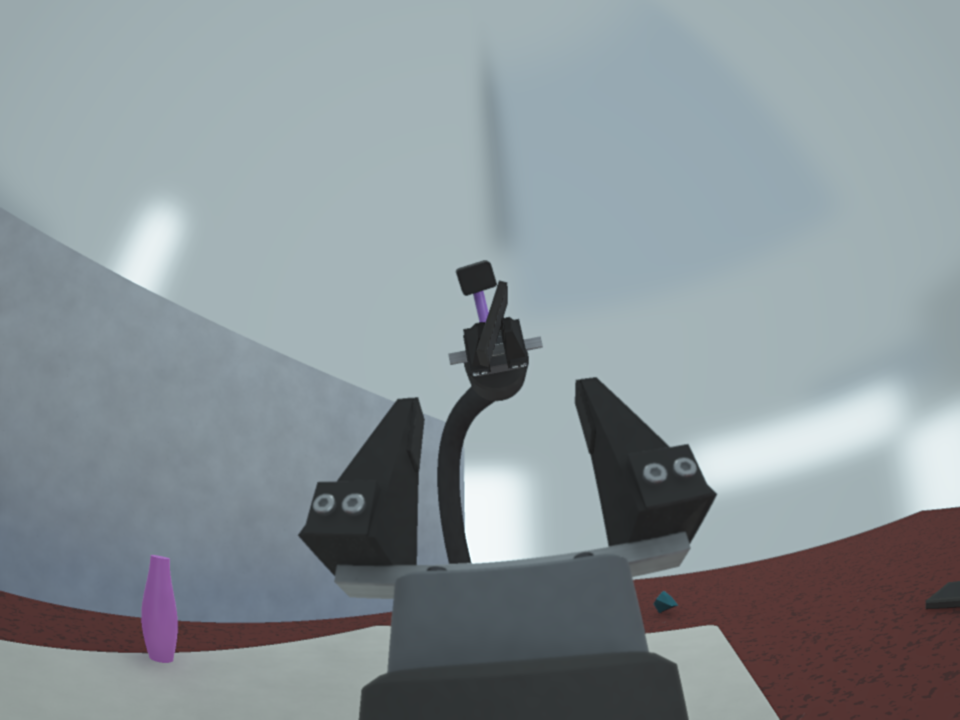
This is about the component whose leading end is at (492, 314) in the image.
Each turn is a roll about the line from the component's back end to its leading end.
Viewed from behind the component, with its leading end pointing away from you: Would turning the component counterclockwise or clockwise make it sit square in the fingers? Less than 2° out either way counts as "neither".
Clockwise
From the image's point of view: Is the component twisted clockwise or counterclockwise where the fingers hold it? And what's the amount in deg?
Clockwise, 27°
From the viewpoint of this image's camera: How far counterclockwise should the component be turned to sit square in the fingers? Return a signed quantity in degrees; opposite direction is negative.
27
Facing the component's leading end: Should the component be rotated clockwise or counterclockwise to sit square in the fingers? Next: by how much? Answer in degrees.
Counterclockwise, 27°
